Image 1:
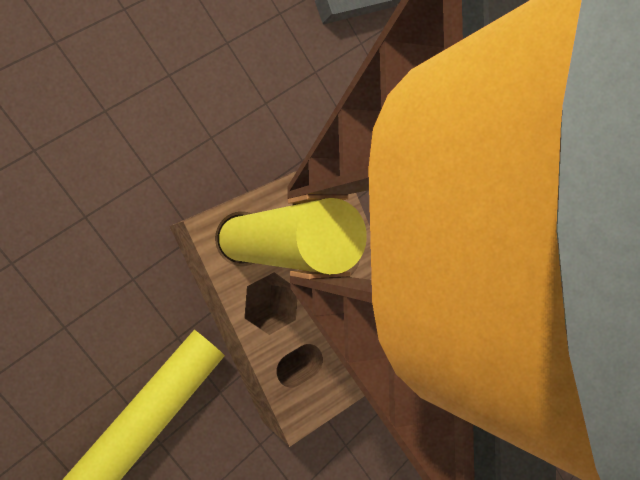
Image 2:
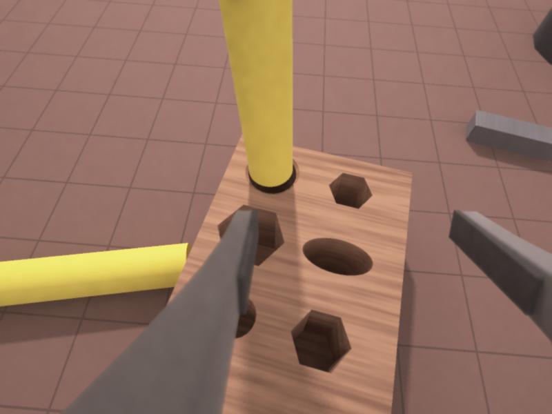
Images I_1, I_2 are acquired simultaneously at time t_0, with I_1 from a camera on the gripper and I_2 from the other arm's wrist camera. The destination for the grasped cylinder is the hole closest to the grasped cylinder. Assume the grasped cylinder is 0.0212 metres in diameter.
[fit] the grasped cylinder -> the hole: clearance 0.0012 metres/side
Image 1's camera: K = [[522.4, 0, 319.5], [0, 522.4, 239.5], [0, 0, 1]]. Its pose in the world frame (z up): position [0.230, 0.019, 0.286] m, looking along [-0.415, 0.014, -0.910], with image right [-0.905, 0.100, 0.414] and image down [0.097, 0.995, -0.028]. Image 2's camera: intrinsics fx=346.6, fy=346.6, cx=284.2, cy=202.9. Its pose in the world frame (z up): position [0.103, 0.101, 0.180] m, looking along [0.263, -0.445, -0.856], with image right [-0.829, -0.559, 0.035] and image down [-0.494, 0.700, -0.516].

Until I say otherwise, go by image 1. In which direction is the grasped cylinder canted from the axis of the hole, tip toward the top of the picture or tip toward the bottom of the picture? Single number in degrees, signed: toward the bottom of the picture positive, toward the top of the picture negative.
-1
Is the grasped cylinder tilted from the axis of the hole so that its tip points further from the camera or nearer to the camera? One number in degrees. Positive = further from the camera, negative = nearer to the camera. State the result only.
3
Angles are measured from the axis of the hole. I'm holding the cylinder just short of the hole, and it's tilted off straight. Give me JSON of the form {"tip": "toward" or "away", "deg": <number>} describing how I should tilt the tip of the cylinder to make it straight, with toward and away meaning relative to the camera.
{"tip": "toward", "deg": 3}
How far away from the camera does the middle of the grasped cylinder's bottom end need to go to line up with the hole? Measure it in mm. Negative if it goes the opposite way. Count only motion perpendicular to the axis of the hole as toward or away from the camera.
1.0
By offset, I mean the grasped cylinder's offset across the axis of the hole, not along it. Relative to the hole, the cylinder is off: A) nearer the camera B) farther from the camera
A
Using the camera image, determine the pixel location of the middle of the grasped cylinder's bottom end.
(241, 238)
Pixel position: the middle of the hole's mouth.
(242, 238)
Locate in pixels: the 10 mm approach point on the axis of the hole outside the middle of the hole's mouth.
(248, 238)
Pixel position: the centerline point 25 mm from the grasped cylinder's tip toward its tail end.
(254, 238)
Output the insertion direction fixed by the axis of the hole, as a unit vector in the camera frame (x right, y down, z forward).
[-0.41, 0.03, 0.91]
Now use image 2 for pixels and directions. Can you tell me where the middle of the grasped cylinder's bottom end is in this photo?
(270, 168)
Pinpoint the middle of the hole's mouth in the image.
(272, 171)
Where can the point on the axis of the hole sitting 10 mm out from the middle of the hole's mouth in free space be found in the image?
(272, 159)
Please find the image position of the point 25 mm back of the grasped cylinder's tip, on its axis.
(267, 132)
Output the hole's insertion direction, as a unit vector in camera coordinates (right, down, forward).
[-0.04, 0.52, 0.86]
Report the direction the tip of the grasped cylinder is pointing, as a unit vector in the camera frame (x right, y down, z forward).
[0.02, 0.53, 0.85]
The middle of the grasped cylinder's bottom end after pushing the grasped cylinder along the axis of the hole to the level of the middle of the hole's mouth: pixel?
(270, 170)
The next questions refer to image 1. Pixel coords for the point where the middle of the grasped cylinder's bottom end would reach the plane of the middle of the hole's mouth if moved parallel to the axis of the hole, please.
(240, 238)
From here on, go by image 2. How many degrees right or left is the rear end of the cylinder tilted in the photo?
3° left.
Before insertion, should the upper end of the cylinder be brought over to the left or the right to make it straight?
right
